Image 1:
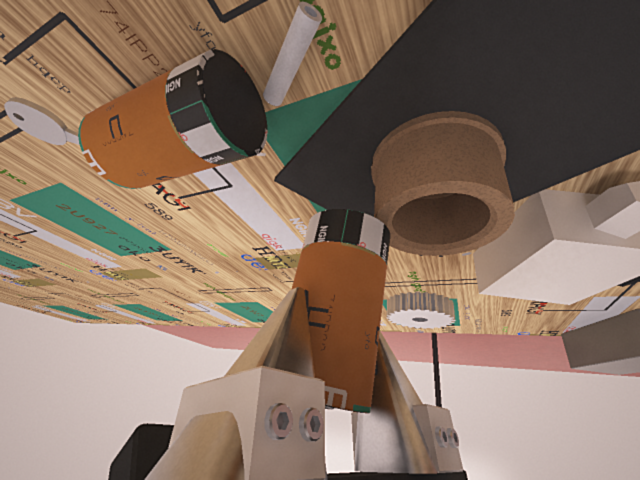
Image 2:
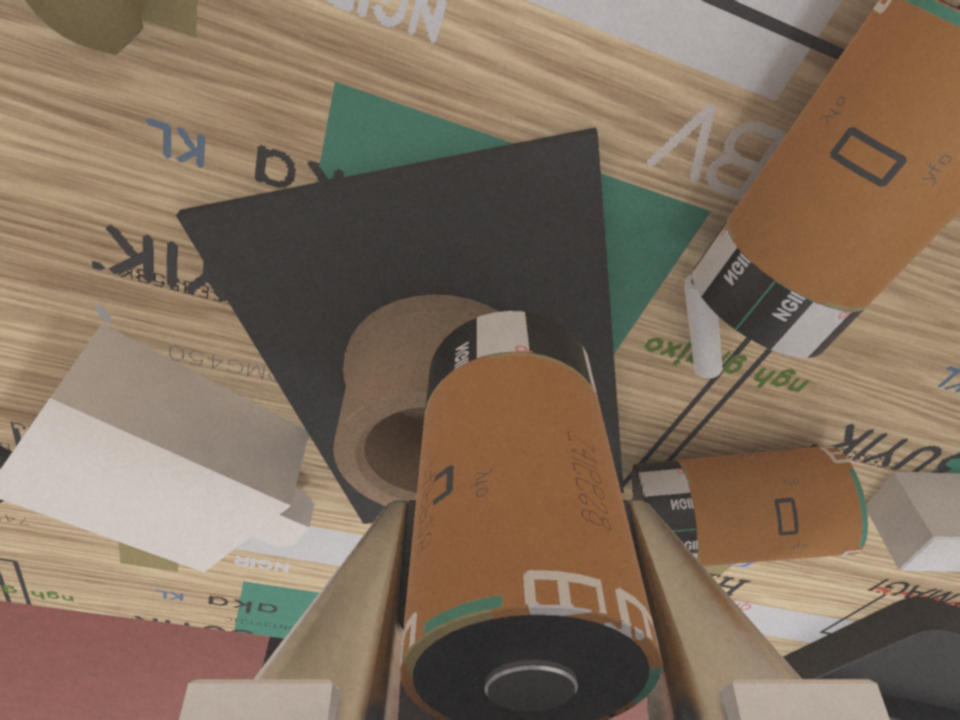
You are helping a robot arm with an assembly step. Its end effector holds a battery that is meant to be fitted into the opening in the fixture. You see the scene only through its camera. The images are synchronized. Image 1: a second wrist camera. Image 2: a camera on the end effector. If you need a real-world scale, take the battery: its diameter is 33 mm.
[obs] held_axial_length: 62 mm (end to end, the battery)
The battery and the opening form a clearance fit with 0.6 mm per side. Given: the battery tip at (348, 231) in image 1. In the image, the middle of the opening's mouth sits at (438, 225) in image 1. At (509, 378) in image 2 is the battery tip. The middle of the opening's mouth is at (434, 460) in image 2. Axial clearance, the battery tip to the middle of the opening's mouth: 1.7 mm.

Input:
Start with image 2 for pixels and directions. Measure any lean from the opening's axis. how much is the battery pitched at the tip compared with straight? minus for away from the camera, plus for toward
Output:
-6°
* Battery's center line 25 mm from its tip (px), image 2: (515, 468)

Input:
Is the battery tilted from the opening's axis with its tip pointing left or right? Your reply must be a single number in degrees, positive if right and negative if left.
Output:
0

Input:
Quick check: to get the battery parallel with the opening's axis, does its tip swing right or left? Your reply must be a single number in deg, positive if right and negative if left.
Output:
0
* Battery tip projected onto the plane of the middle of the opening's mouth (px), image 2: (508, 372)

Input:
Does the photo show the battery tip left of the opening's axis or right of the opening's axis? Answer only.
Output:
Right

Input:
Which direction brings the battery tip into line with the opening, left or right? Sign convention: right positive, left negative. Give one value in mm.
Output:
-16.4
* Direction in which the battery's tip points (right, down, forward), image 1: [0.21, -0.88, 0.43]
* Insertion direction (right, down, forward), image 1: [0.13, -0.86, 0.50]
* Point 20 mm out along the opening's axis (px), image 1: (443, 274)
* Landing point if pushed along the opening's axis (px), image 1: (349, 227)
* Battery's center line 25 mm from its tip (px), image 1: (337, 290)
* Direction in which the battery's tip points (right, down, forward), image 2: [-0.01, -0.60, 0.80]

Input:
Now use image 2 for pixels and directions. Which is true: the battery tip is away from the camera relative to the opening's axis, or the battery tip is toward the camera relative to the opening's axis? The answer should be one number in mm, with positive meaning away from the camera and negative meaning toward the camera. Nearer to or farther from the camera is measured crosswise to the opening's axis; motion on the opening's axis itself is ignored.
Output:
-29.7

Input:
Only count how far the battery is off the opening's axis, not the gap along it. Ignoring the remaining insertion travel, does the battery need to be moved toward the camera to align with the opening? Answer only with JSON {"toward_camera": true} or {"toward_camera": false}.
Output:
{"toward_camera": false}
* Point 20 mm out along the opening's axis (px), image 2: (430, 534)

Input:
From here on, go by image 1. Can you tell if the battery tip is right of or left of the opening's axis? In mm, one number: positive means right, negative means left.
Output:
-33.9
